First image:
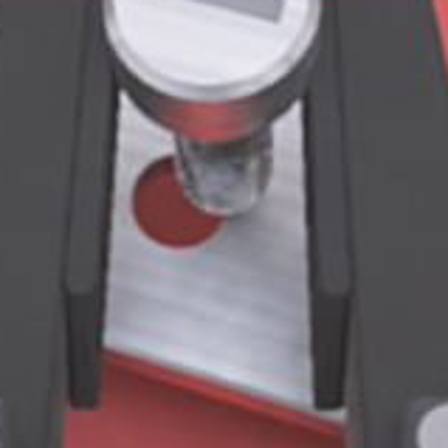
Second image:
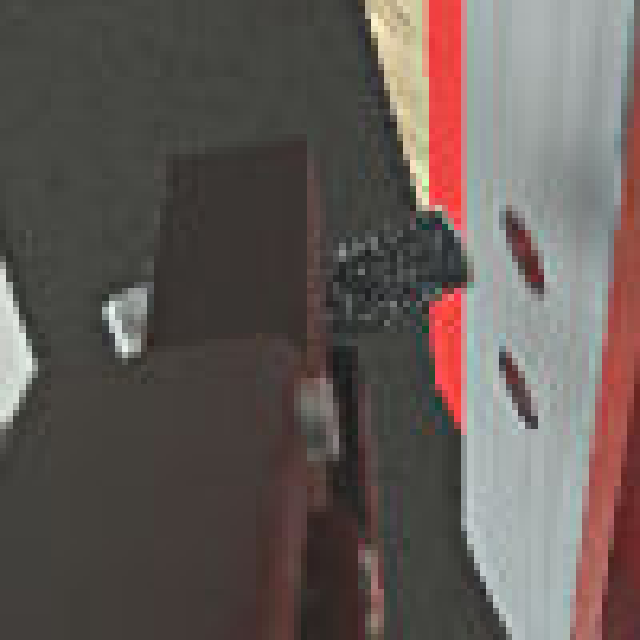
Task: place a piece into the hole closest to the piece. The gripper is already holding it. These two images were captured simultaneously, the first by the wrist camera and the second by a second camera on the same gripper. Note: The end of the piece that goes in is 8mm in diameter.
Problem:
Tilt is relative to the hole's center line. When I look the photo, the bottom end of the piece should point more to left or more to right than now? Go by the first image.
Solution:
left

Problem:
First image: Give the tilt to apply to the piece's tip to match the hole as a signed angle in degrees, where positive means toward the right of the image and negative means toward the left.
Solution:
-4°

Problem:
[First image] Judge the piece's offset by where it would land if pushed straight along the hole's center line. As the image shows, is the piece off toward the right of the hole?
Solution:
Yes
